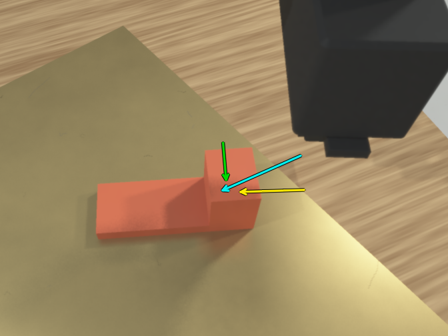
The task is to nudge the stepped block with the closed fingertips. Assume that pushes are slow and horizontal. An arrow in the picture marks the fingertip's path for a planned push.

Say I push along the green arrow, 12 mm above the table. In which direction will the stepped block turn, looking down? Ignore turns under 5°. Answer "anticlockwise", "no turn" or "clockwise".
clockwise
